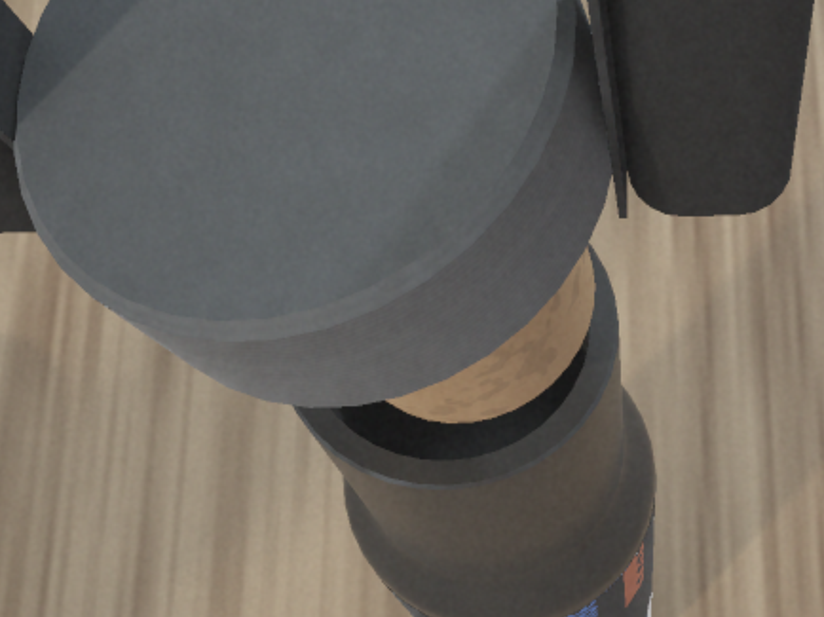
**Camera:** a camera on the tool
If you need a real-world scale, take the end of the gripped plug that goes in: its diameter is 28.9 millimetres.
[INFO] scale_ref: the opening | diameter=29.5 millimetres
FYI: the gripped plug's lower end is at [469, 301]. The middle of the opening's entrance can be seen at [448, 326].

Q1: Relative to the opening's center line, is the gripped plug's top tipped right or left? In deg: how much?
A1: left, 11°
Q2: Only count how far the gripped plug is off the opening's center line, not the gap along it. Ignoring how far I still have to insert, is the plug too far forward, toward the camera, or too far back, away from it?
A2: It's too far forward.
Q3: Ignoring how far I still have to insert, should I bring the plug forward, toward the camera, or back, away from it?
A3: I should bring it back.
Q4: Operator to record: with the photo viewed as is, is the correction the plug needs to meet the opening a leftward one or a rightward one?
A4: Leftward
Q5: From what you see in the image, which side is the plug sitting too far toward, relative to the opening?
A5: The right
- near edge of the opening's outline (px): [489, 453]
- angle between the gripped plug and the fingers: 9°
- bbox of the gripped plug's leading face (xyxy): [348, 186, 594, 422]
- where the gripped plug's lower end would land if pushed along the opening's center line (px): [481, 342]
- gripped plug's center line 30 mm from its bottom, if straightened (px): [412, 110]
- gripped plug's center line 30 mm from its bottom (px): [328, 119]
